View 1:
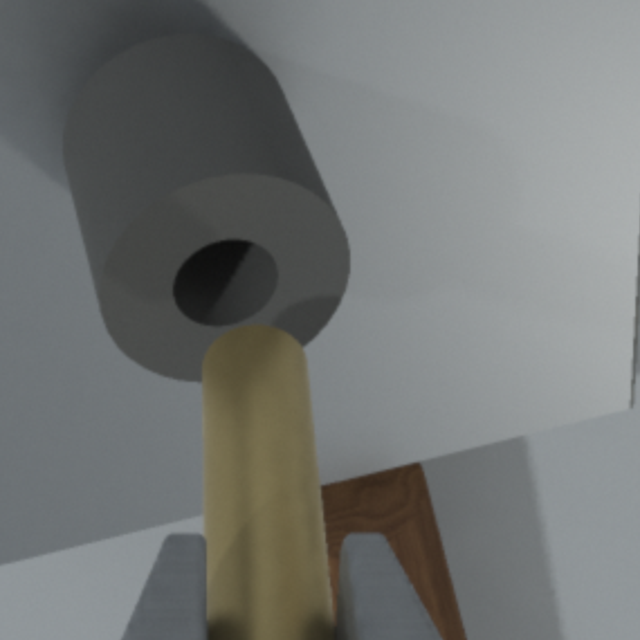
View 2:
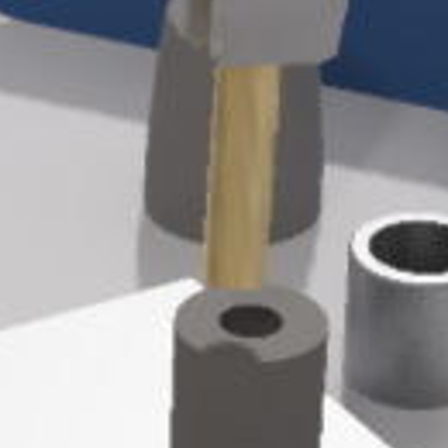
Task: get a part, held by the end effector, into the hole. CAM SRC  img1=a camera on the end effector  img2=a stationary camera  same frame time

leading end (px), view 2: (233, 280)
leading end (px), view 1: (254, 369)
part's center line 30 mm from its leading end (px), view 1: (269, 625)
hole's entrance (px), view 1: (225, 283)
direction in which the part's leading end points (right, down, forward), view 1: [0.03, -0.63, 0.78]
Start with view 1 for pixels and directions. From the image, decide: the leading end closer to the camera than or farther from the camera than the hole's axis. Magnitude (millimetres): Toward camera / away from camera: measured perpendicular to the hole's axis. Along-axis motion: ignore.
farther, 3.3 mm
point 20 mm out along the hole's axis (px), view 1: (281, 448)
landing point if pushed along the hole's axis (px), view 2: (231, 328)
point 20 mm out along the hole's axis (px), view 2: (256, 189)
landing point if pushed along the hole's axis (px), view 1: (235, 313)
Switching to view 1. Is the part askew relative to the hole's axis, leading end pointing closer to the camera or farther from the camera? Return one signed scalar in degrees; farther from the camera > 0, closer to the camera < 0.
+9.3
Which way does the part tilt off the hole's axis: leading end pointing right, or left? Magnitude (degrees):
right, 8.6°
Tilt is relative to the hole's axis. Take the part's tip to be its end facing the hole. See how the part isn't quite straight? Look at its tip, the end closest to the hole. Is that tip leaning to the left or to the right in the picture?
Right
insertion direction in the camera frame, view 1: [-0.16, -0.70, 0.70]
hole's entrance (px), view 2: (250, 321)
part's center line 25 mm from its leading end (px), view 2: (246, 96)
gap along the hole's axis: 7.4 mm
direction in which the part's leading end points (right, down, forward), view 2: [-0.07, 0.93, 0.37]
